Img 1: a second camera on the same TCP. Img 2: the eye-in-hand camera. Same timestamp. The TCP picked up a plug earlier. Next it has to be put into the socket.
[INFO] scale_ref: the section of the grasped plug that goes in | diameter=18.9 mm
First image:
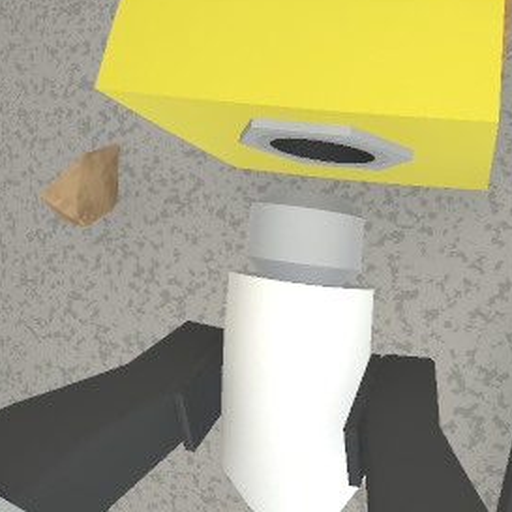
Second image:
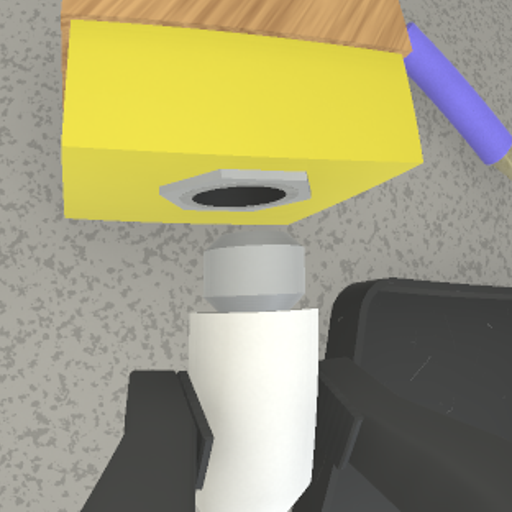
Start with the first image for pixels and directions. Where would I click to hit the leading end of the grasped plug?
(309, 195)
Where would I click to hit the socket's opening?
(322, 151)
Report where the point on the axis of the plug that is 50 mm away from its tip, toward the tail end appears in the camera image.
(293, 486)
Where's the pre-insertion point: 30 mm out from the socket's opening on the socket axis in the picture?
(305, 321)
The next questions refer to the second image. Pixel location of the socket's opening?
(239, 197)
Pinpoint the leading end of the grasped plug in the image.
(253, 236)
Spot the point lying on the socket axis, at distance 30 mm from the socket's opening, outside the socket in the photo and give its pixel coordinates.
(240, 348)
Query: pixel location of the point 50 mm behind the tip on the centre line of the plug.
(245, 495)
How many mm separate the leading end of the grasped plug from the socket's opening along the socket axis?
8.7 mm
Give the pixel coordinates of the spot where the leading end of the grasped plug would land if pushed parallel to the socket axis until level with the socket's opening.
(251, 190)
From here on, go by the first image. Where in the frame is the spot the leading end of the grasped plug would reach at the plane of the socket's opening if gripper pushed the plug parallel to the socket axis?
(316, 144)
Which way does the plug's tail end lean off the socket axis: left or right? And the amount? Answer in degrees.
0.0°
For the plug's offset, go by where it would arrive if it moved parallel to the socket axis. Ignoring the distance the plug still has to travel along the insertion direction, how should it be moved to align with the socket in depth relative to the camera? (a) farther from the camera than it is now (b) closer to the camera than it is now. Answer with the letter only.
a
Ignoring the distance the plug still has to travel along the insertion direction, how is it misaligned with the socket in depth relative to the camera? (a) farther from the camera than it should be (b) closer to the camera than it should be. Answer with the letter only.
b
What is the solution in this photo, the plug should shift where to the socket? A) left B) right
B
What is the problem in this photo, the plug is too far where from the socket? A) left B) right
A
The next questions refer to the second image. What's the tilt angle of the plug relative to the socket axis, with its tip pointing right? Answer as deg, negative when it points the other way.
0.0
